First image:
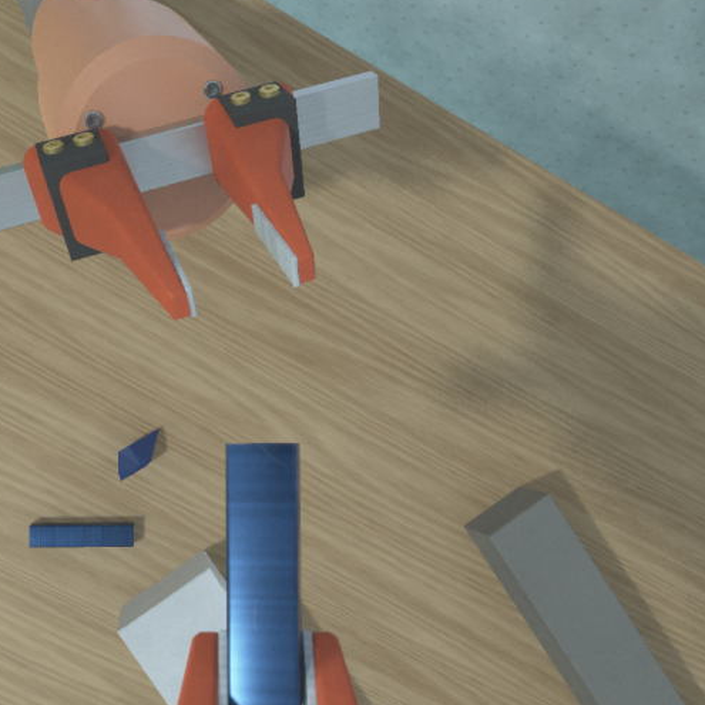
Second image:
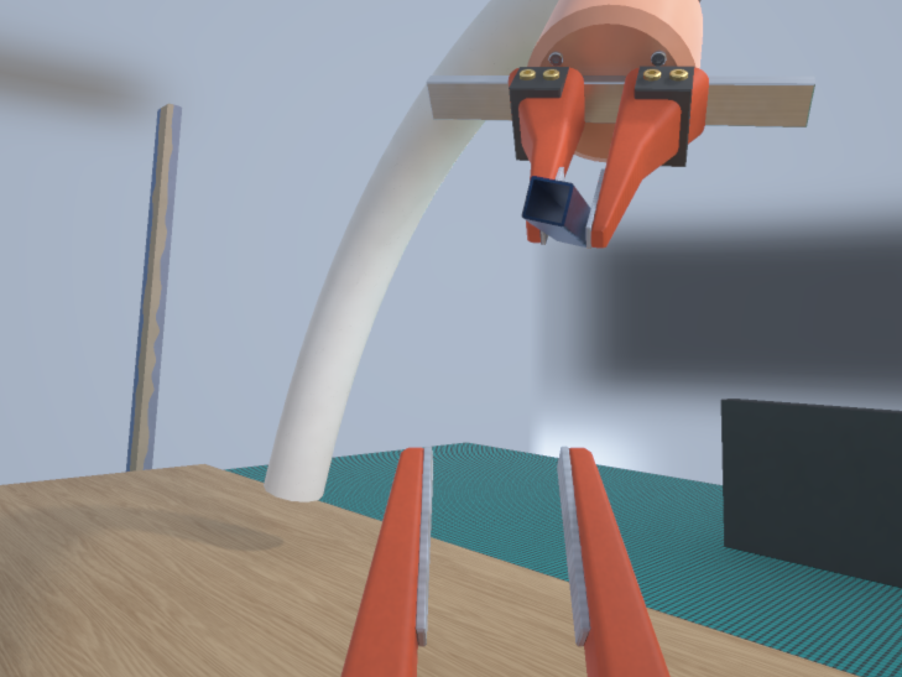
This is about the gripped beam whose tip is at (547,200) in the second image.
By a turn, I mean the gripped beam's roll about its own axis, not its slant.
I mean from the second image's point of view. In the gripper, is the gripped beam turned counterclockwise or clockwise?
Clockwise
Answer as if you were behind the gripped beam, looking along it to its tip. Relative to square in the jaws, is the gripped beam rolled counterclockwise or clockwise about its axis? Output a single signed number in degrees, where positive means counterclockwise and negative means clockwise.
8
